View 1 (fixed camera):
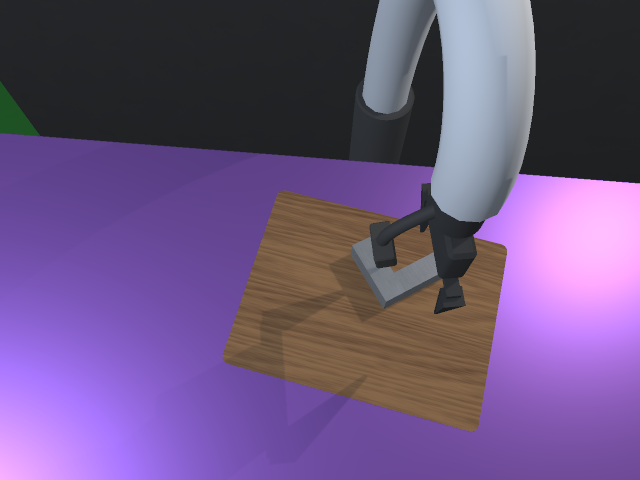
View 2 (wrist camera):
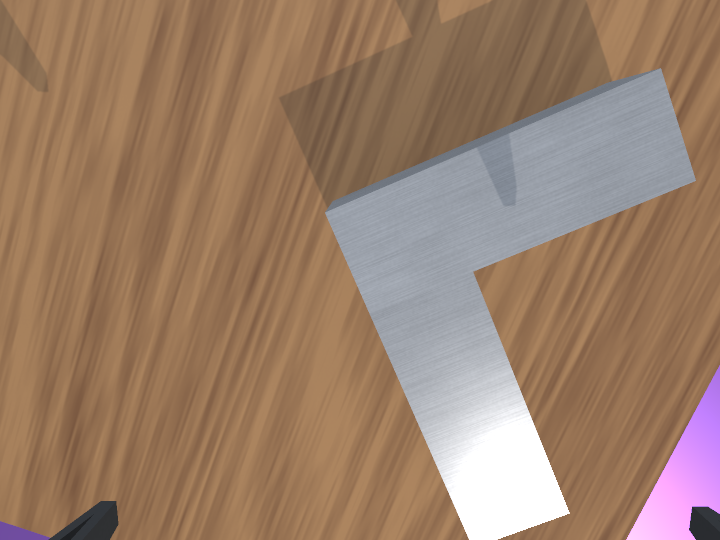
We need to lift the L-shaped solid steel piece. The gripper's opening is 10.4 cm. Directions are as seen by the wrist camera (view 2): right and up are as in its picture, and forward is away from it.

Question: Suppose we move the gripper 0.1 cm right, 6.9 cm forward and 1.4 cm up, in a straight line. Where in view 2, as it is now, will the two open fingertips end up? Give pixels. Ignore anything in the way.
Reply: (216, 369) and (564, 371)

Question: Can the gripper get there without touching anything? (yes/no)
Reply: yes
